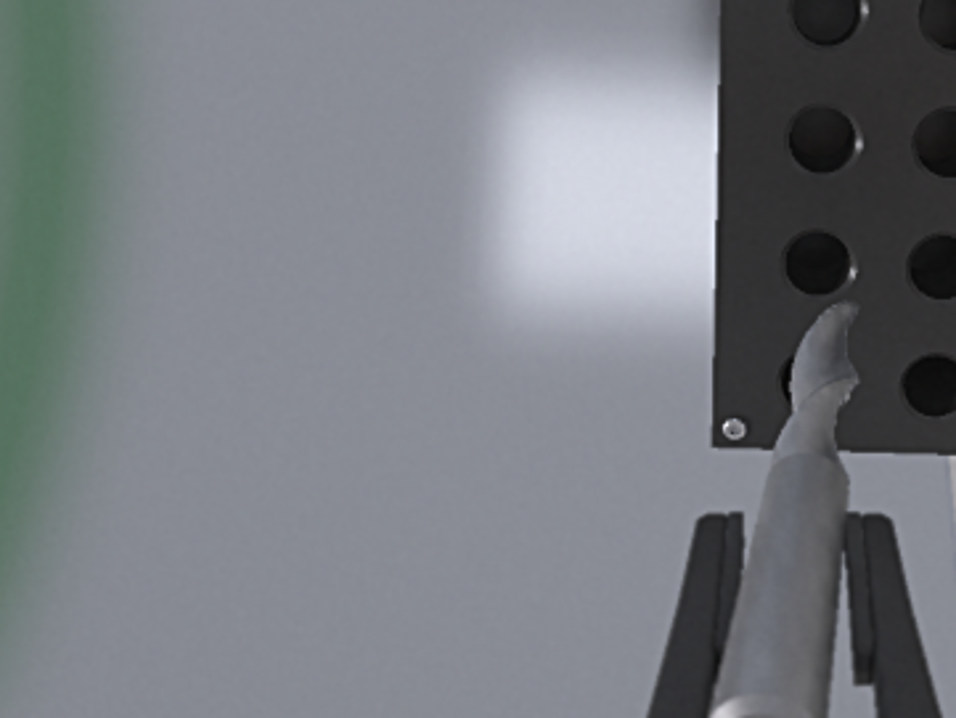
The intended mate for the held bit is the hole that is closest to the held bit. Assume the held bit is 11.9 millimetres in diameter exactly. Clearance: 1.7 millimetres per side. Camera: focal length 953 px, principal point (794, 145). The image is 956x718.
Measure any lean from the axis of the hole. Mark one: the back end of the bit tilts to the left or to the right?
left

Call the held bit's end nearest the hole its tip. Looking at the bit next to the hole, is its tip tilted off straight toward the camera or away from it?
Its tip is tilted off toward the camera.

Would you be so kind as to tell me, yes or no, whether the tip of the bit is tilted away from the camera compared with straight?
No

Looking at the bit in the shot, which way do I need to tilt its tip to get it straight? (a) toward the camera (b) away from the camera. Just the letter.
b

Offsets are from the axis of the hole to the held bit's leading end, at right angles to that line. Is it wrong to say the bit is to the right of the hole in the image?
No

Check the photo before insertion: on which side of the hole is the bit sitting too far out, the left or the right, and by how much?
The right, 2.3 mm

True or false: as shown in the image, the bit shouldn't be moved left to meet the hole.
False

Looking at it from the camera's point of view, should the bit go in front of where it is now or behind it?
front

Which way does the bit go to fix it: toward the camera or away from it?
Toward the camera, 1.9 mm.
